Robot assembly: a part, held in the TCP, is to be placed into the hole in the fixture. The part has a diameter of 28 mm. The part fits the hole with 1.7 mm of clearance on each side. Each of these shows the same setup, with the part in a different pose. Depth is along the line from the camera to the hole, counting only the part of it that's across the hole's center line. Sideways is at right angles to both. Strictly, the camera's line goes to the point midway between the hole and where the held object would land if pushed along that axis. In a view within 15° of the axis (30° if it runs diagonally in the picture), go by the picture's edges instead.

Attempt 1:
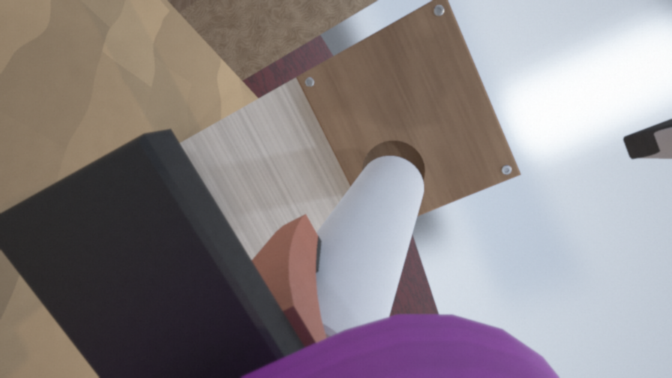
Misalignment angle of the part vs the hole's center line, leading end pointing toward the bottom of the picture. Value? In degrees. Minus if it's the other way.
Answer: -7
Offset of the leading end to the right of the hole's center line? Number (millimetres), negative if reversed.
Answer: 0.3
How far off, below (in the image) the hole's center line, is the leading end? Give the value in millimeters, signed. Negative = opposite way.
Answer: 0.8
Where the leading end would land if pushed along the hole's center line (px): (393, 173)

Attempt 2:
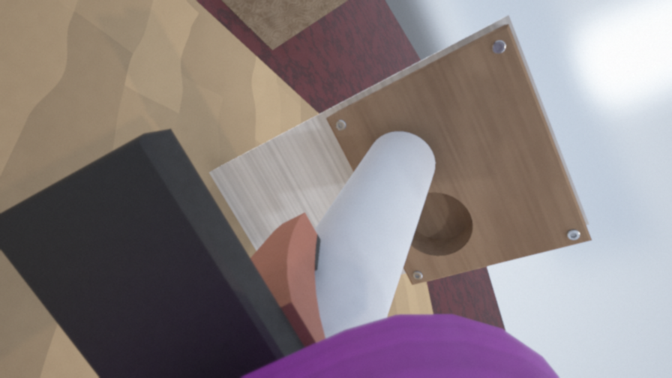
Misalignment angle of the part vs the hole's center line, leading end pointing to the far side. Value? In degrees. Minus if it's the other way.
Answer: -9
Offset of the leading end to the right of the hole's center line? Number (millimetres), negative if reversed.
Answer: -21.4
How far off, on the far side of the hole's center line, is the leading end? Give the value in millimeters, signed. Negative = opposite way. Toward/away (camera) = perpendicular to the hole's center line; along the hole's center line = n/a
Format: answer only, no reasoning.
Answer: -24.8
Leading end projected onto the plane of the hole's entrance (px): (402, 160)

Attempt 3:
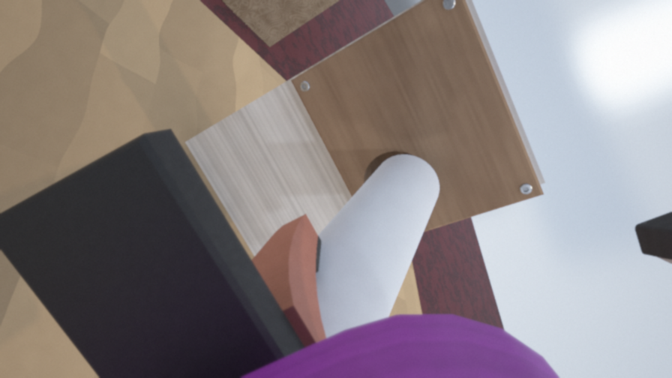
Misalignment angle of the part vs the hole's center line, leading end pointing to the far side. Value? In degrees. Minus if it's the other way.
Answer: -3
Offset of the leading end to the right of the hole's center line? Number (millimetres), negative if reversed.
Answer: 3.8
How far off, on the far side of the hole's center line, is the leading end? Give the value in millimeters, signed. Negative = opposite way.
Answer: -4.9
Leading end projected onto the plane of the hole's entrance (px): (408, 178)

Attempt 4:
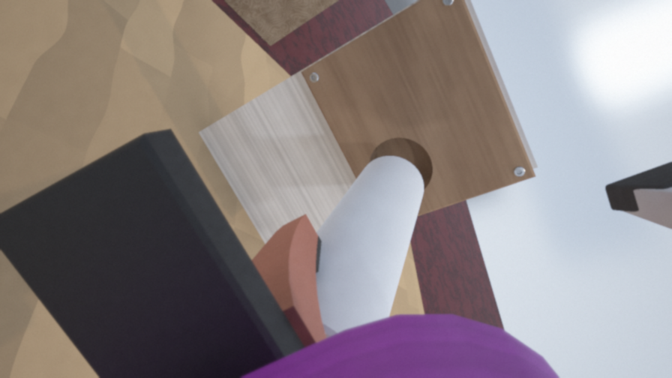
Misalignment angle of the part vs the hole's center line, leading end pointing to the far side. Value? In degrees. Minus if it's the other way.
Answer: 0
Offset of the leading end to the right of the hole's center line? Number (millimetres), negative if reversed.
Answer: 0.0
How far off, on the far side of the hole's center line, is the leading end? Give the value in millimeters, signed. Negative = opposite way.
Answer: 0.0
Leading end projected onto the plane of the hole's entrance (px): (399, 168)

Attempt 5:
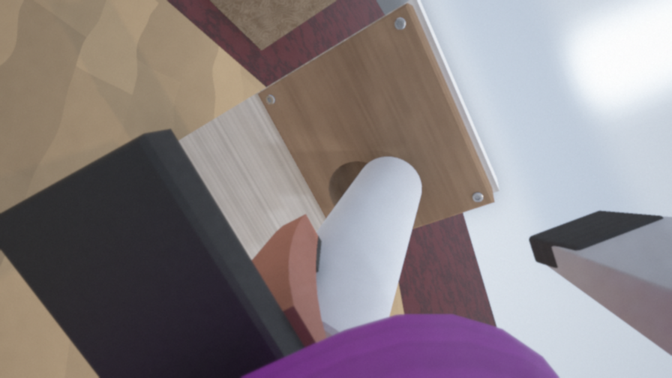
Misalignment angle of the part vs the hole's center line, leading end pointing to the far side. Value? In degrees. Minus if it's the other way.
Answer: 0
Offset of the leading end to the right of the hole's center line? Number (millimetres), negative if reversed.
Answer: 10.5
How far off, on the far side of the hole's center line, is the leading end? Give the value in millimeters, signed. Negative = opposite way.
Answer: -14.1
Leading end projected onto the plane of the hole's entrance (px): (392, 179)
